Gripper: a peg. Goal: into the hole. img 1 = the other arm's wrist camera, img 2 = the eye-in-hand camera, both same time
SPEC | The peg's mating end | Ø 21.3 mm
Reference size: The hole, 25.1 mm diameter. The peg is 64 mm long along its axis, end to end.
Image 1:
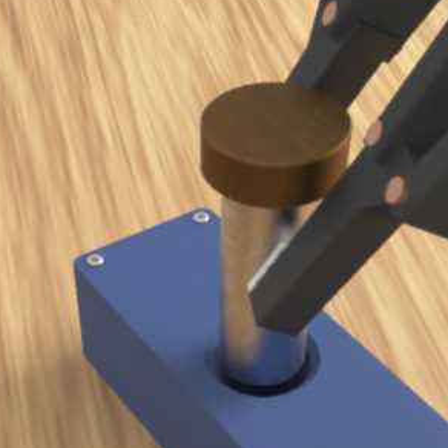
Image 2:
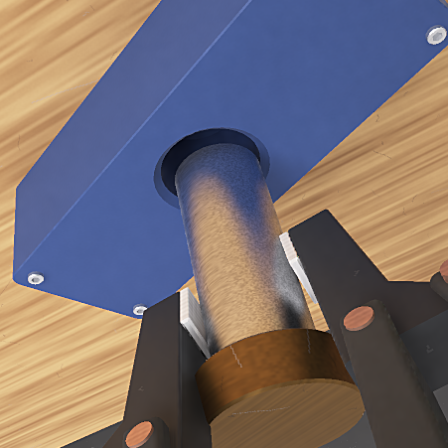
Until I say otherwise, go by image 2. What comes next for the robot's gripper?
It's lined up and straight, so push it straight in.
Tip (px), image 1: [260, 354]
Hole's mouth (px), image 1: [261, 355]
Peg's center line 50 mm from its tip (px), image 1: [272, 179]
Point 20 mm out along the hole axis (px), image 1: [266, 292]
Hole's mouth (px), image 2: [212, 172]
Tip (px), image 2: [217, 176]
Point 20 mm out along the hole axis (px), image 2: [228, 234]
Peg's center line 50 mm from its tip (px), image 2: [266, 356]
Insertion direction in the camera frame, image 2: [-0.16, -0.70, 0.70]
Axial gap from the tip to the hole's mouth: 1 mm
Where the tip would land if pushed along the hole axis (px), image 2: [216, 172]
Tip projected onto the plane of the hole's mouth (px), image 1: [260, 358]
